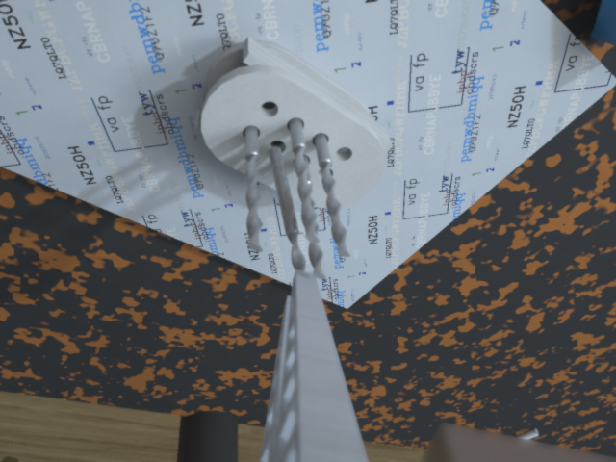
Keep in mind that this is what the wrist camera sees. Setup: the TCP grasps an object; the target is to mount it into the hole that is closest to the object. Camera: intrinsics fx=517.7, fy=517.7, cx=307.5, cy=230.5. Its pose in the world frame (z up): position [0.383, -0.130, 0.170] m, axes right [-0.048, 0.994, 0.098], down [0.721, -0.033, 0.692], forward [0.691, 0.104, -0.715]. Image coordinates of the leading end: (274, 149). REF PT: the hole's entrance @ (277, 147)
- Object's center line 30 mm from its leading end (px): (292, 233)
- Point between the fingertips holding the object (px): (299, 290)
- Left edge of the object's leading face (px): (269, 150)
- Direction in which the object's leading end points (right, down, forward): [-0.21, -0.89, 0.41]
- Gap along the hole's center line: 2.0 mm
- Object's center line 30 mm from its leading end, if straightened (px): (280, 212)
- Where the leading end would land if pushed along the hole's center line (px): (274, 146)
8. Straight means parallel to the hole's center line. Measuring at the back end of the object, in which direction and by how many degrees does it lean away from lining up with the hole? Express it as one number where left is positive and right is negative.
-6.0°
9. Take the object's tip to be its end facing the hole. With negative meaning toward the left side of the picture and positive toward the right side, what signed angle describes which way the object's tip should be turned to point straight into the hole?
+6.0°
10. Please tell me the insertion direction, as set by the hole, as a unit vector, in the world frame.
[0.00, 0.00, -1.00]
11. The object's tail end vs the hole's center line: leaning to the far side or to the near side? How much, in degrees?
Far side, 21.2°
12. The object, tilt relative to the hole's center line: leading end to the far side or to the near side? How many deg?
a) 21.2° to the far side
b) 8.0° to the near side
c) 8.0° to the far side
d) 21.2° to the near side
d
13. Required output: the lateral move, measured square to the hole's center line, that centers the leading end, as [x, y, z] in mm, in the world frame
[0.5, 1.1, 0.0]
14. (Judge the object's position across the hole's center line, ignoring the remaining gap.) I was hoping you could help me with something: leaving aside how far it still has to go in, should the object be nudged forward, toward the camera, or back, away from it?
back
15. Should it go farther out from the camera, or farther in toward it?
Farther out from the camera, 0.6 mm.
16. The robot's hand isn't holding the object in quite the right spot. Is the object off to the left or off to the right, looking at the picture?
It's off to the left.
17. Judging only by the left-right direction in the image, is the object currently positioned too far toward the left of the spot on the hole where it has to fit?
Yes
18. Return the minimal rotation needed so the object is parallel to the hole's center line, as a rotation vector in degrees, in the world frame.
[8, -21, 0]
